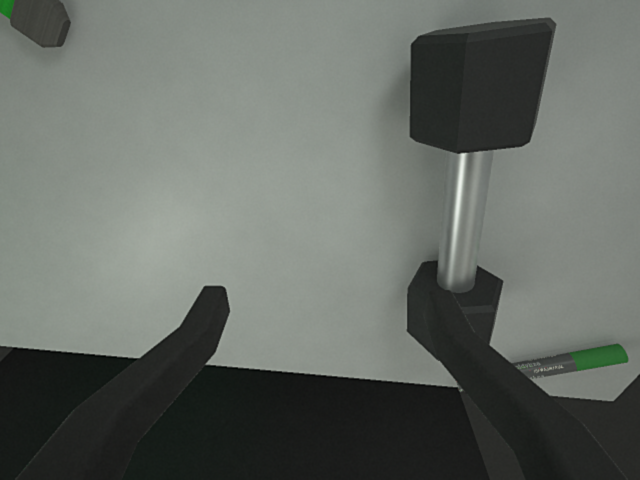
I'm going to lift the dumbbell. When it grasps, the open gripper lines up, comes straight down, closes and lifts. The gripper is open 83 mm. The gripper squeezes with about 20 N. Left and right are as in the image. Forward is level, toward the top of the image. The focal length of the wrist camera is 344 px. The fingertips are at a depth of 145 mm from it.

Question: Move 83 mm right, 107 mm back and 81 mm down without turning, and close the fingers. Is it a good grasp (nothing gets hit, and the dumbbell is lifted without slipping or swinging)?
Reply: No

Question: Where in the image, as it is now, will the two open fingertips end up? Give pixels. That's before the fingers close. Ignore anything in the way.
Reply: [378, 333] and [485, 336]

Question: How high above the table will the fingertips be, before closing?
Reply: 25 mm
